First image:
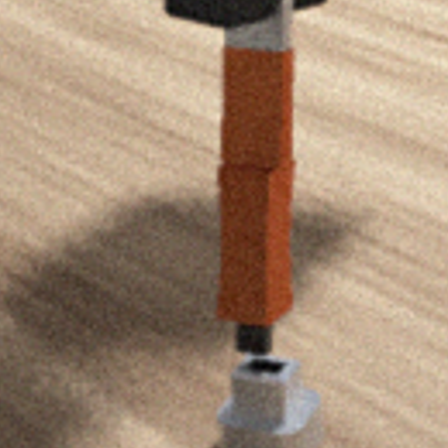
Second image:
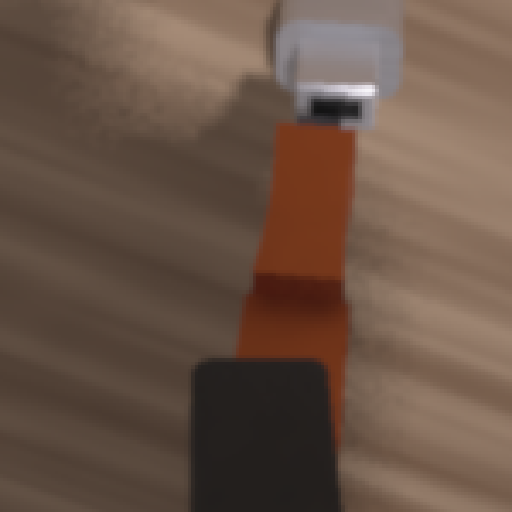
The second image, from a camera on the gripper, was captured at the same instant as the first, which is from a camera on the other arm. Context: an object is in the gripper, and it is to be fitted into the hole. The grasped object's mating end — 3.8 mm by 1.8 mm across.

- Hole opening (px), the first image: [265, 366]
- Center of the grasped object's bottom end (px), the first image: [254, 352]
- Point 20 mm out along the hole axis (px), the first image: [251, 218]
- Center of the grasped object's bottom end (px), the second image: [319, 124]
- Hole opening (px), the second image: [334, 109]
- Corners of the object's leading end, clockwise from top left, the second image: [297, 114], [342, 117], [341, 135], [297, 131]
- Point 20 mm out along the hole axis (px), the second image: [319, 304]
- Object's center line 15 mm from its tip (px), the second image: [305, 239]
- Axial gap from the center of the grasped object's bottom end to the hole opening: 1.8 mm
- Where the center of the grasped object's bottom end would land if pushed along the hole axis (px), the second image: [321, 109]
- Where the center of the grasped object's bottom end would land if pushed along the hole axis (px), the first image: [255, 364]

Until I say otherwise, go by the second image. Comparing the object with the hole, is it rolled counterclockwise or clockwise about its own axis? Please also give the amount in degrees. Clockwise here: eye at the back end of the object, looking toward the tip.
0 degrees

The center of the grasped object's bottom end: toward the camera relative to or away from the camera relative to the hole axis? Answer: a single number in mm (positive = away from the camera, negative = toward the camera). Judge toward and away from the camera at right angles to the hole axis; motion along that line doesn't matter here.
0.1

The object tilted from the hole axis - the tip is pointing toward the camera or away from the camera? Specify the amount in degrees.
12 degrees away

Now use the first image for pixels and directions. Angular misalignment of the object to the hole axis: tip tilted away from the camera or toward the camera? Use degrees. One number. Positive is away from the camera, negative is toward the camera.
-10

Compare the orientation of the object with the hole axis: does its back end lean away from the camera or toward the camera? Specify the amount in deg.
10 degrees away

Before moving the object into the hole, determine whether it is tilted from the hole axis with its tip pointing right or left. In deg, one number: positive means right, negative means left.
-6

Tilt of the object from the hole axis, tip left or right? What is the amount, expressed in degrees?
6 degrees left
